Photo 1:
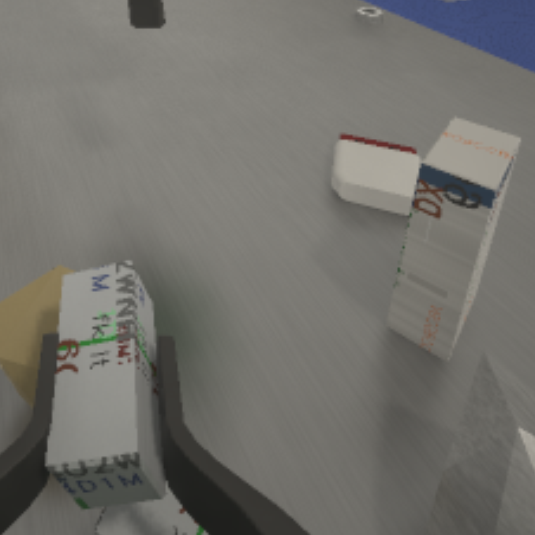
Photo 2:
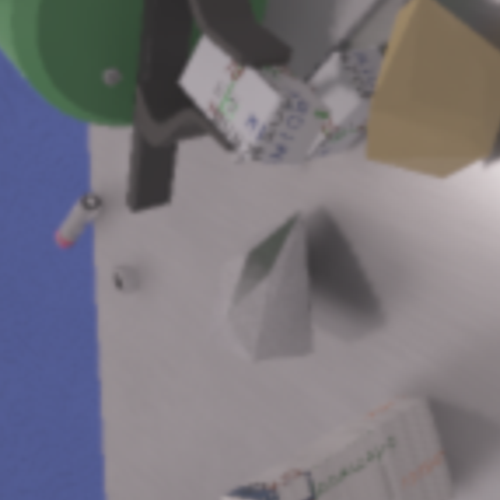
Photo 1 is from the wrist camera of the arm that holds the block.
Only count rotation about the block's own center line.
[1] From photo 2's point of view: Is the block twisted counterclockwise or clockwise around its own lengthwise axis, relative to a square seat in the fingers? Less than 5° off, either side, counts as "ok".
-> Clockwise
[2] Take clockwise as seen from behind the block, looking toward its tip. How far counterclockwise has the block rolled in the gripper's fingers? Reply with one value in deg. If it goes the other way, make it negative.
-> 20
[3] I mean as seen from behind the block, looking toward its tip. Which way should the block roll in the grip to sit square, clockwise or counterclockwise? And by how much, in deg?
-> 20° clockwise
